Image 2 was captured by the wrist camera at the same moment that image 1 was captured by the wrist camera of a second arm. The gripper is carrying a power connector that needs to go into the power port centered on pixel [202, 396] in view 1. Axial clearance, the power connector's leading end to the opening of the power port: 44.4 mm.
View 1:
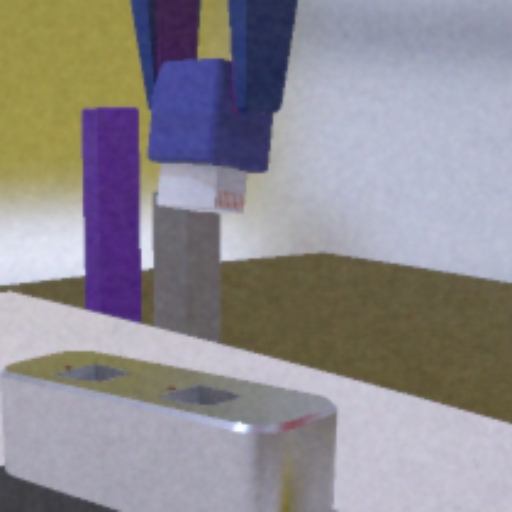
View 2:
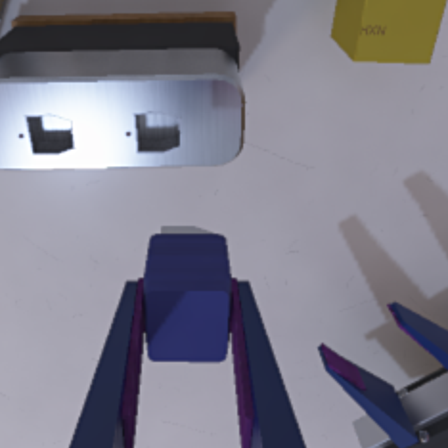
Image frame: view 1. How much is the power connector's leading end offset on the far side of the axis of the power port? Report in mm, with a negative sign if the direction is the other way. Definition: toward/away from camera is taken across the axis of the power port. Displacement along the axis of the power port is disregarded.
-15.1
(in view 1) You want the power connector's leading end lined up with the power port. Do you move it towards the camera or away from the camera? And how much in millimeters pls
away, 15.1 mm
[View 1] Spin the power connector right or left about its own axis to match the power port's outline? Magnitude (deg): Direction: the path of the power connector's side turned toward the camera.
right, 1.2°
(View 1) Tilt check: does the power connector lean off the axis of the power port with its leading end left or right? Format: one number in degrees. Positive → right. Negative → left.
-5.6
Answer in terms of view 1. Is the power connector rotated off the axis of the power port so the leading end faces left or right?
left
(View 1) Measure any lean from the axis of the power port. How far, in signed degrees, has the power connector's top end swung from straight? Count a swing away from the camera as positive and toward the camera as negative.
+7.1°
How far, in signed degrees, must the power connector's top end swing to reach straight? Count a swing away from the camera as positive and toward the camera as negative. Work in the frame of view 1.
-7.1°
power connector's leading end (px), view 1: (203, 210)
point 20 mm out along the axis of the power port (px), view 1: (202, 311)
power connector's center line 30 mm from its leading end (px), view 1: (216, 70)
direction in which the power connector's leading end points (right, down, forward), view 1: [-0.09, 0.97, 0.21]
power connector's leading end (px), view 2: (188, 248)
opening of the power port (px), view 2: (158, 133)
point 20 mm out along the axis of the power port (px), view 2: (154, 164)
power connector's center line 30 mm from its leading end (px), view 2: (187, 325)
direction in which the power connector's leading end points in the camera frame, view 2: [0.01, -0.31, 0.95]
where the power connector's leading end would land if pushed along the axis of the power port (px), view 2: (188, 162)
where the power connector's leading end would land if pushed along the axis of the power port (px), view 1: (203, 413)
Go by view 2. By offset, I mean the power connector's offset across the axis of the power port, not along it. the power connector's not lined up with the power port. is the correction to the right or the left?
to the left
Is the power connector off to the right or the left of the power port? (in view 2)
It's off to the right.
